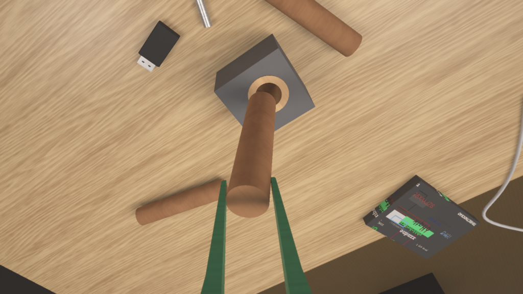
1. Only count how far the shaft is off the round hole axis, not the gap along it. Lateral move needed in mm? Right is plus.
6.6 mm

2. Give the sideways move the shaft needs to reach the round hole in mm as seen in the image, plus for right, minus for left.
+6.6 mm

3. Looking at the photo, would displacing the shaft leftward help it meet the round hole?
No

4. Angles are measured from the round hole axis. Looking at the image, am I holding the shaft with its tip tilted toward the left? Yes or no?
No
